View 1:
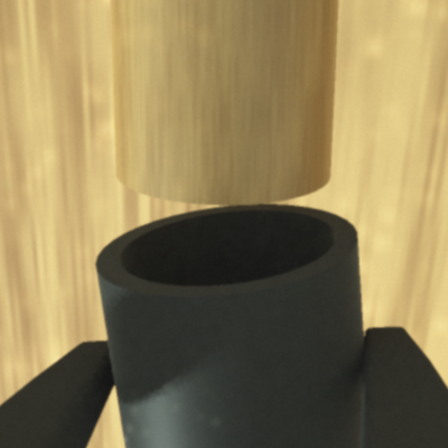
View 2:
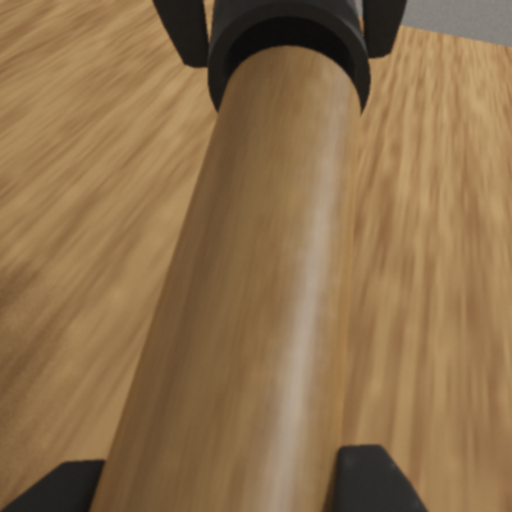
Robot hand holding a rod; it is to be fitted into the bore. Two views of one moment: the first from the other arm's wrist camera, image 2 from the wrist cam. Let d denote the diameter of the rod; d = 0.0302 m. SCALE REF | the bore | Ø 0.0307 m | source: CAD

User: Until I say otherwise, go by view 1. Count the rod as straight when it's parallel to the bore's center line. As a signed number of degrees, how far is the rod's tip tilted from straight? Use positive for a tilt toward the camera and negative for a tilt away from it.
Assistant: -2°
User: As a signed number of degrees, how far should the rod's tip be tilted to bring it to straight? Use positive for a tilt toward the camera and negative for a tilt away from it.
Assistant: +2°
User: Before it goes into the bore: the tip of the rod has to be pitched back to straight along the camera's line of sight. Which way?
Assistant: Toward the lens
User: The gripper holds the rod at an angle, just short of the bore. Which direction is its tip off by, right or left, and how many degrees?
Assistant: Left, 6 degrees
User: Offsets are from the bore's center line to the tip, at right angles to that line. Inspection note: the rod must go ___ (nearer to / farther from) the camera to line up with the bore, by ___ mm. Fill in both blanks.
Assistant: Nearer to, 2 mm
